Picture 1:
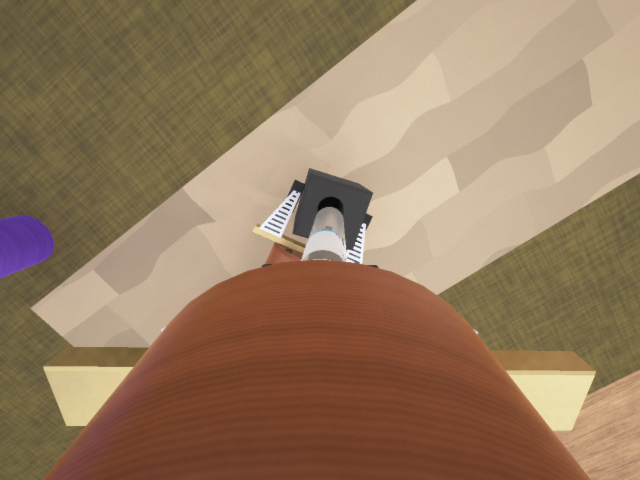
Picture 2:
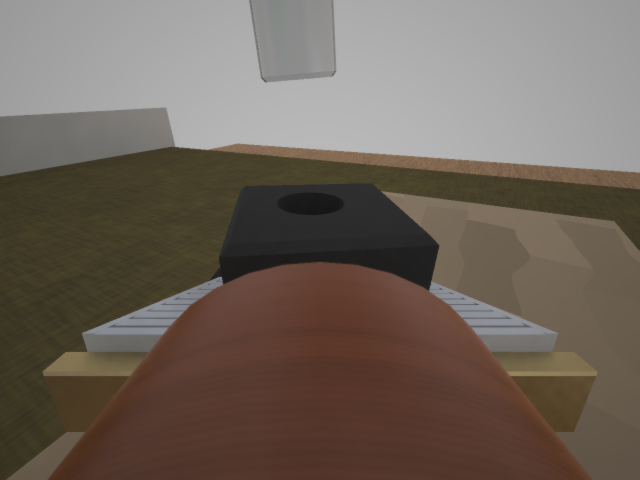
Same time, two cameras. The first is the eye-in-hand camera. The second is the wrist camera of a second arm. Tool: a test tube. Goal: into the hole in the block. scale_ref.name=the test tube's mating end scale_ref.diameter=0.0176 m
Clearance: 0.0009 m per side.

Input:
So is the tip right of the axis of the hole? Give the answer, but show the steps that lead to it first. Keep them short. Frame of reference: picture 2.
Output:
Tip at (299, 79), hole at (310, 202)
Gap along the axis ≈ 30.7 mm
Pushed straight in, it lands at (300, 204)
Its miss has a component of 10.0 px left
Scale that way ≈ 3.53 px/mm
Offset = 10.0 / 3.53 = 2.8 mm
Final answer: No

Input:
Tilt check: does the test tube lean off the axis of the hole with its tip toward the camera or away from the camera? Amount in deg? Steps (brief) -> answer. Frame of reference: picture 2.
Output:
If it were straight, the test tube would be seen about 92° from end-on
It's seen about 90° from end-on
Its rear end leans 92 - 90 = 2° toward the camera, so its tip points away from the camera
Final answer: Away, 2 deg

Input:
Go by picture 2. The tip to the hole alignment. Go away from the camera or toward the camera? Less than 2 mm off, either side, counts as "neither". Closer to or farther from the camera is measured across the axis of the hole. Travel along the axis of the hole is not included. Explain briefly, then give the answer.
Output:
Picture 2: tip at (299, 79), hole at (310, 202)
Picture 1: tip at (329, 220), hole at (330, 210)
Let g be the gap along the axis, d the offset away from picture 2's camera, and s the offset to the right in picture 2
s ≈ -2.8 mm
In picture 2 it looks 28.5 mm out along the axis: 0.94 g + 0.33 d + 0.01 s = 28.5
In picture 1 it looks 5.8 mm out along the axis: 0.22 g - 0.69 d + 0.69 s = 5.8
Solving: g = 30.8 mm, d = -1.4 mm
Final answer: neither

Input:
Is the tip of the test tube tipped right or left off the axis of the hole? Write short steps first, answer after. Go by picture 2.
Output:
Tip at (299, 79)
10 mm back along its center line: (294, 26)
If it were straight, that would be at (298, 27)
The difference has a component of 4.4 px left
At about 4.62 px/mm, that's 4.4 / 4.62 = 1.0 mm
Its rear end leans asin(1.0 / 10) = 6° that way, so its tip points right
Final answer: Right
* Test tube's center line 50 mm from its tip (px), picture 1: (326, 246)
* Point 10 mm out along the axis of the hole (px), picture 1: (331, 212)
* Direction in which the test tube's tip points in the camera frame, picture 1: [0.06, -0.29, 0.95]
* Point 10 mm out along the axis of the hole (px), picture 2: (310, 167)
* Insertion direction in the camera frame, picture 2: [-0.02, 0.89, 0.45]
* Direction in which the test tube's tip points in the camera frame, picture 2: [0.08, 0.87, 0.48]
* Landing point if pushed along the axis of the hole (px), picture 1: (326, 210)

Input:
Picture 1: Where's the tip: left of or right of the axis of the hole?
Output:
Left

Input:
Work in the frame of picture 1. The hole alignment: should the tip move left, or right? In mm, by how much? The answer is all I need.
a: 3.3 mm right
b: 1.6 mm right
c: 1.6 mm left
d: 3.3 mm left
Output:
a
